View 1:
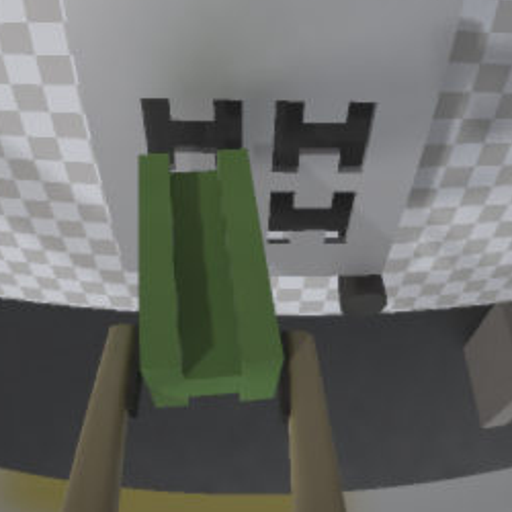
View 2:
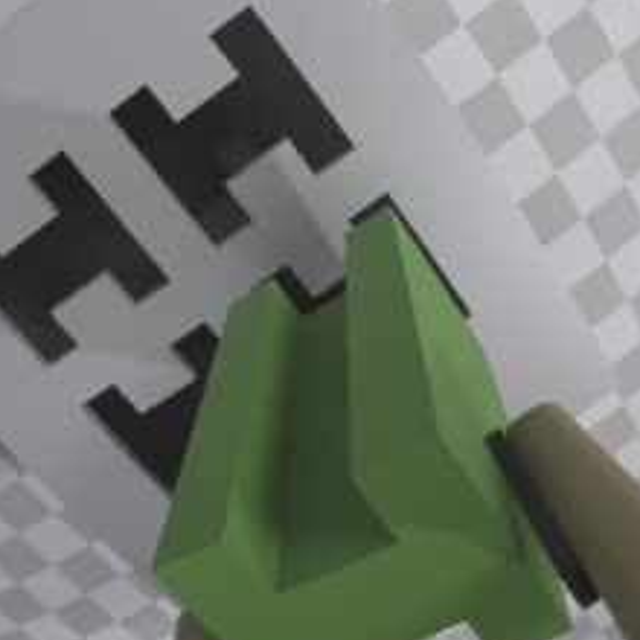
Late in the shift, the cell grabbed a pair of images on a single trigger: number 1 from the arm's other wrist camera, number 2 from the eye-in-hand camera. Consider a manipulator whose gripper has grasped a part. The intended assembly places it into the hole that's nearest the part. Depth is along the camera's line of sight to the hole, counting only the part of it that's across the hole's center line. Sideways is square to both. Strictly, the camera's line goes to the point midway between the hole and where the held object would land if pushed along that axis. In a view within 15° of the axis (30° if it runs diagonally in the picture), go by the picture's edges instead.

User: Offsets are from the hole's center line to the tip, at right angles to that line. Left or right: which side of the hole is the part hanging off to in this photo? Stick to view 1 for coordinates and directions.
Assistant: right

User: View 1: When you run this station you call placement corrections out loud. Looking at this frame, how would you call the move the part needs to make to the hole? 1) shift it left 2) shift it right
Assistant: 1

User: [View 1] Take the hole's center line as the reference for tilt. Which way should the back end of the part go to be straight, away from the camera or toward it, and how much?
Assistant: Toward the camera, 3 degrees.

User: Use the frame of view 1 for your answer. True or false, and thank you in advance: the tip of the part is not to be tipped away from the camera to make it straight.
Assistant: False

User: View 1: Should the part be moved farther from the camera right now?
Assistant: No

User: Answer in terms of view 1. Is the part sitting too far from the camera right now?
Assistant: Yes

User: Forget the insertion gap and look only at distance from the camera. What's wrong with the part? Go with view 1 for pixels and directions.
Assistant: Too far from the camera.

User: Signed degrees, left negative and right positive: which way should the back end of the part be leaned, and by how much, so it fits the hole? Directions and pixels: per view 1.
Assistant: -8°

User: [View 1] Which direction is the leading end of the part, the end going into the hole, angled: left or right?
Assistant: left
